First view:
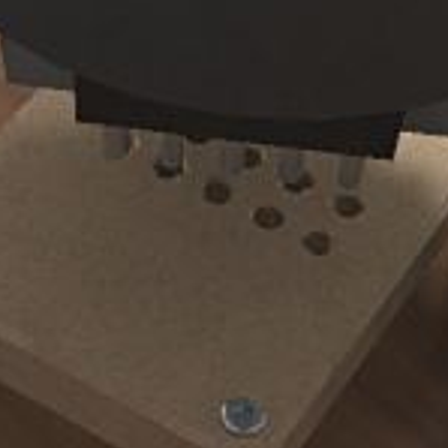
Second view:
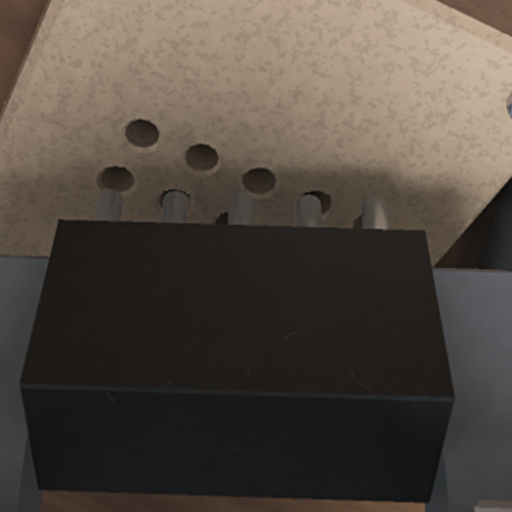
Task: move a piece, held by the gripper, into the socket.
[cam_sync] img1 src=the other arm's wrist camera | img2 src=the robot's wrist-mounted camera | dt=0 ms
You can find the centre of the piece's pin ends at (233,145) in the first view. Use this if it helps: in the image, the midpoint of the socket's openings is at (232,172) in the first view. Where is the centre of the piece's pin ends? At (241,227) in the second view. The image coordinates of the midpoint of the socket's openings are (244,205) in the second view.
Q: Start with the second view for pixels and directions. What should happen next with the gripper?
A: Twist the piece 25° clockwise, as seen from its rear end. Then slide it straight in.
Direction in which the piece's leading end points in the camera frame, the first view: [-0.04, 0.50, 0.87]
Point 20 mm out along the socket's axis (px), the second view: (241,319)
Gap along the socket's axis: 4.7 mm
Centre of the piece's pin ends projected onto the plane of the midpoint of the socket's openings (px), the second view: (242,203)
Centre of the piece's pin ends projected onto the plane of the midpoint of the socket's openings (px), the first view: (230,170)
